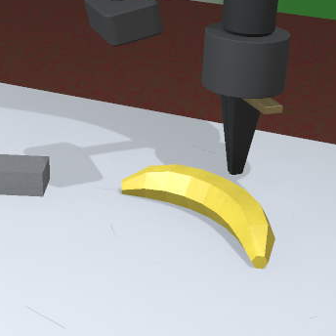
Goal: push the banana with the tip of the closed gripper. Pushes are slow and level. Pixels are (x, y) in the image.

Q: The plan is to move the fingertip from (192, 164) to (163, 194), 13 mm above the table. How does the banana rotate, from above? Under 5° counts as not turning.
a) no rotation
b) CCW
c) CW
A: b
